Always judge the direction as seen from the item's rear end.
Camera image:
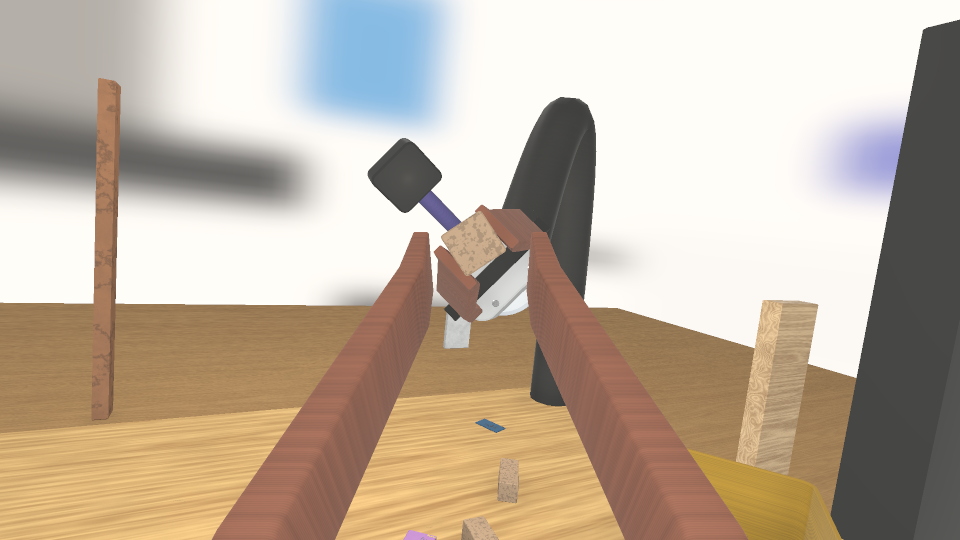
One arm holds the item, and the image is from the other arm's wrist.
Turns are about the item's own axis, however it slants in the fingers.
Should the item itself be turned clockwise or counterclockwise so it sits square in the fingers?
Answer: clockwise
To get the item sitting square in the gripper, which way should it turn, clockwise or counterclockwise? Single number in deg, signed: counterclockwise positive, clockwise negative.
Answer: -11
